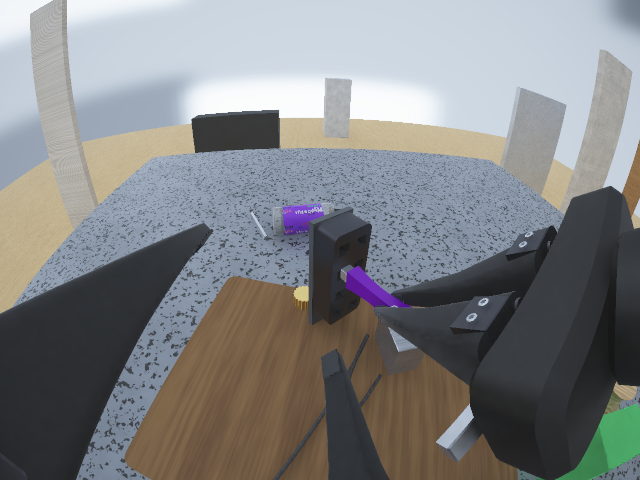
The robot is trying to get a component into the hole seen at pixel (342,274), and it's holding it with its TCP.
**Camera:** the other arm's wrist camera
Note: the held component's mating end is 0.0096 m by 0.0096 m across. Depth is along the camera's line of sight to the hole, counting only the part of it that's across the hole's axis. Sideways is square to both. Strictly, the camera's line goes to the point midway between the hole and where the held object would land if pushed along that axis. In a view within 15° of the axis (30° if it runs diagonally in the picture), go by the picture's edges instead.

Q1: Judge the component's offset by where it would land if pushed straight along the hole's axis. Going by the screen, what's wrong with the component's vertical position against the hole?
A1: It's high
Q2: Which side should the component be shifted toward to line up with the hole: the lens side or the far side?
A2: the far side
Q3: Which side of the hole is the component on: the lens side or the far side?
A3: the lens side
